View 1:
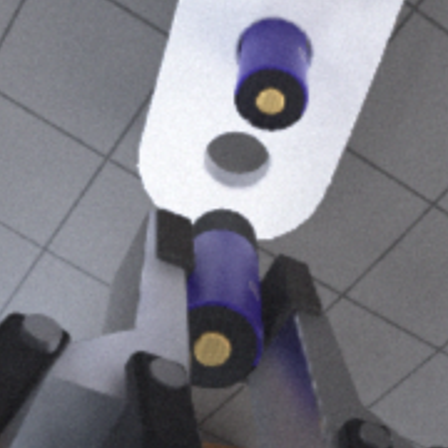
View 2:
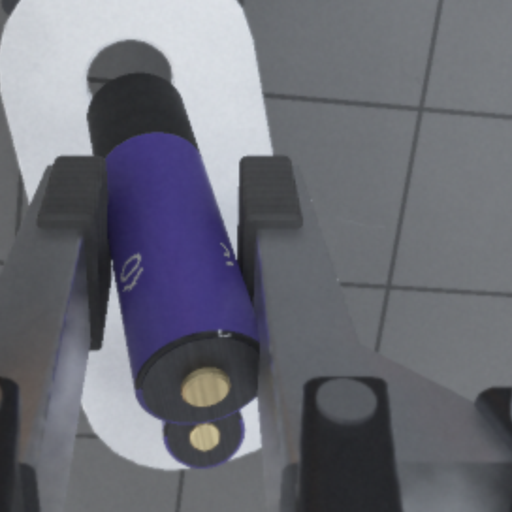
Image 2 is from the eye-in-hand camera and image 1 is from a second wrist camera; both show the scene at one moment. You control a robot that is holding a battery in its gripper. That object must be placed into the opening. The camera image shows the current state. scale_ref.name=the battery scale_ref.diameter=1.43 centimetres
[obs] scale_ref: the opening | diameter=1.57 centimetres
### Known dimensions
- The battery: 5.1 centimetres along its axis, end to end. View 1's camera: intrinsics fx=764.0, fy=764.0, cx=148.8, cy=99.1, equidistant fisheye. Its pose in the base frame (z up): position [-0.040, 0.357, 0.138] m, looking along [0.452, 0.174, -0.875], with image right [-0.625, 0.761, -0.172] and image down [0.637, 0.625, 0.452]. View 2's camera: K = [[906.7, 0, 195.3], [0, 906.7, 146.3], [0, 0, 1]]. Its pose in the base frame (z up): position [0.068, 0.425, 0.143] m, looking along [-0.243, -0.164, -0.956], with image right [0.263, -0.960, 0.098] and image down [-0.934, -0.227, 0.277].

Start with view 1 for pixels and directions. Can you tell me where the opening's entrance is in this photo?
(236, 161)
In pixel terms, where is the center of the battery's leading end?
(222, 241)
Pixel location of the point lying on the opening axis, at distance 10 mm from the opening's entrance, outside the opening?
(233, 185)
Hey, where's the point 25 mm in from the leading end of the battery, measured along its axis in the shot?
(218, 284)
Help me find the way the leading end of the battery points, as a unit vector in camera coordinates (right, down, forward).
[0.12, -0.12, 0.99]
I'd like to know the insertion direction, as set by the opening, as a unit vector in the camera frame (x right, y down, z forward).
[0.17, -0.45, 0.88]
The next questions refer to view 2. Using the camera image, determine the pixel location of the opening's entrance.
(130, 84)
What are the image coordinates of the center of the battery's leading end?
(135, 113)
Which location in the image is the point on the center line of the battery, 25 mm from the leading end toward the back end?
(163, 224)
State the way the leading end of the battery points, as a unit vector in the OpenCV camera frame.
[-0.19, -0.58, 0.79]
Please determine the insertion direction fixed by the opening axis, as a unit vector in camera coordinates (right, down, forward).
[-0.10, -0.28, 0.96]
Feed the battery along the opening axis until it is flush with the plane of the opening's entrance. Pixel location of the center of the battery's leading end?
(130, 74)
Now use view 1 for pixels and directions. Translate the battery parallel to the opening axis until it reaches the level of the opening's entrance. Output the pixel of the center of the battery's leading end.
(233, 167)
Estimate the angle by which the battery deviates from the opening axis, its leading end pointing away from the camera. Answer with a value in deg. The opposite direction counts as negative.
20
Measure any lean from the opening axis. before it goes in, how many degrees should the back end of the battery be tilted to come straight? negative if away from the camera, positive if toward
-20°
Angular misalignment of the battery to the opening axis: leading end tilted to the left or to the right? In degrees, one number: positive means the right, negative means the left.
-1
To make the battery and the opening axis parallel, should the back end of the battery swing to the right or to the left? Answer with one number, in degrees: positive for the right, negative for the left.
-1
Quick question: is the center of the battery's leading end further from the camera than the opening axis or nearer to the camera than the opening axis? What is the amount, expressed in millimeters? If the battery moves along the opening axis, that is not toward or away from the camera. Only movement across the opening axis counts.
1.7 mm further
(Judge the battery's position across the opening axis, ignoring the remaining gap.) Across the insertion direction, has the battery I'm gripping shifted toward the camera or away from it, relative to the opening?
It has shifted away from the camera.
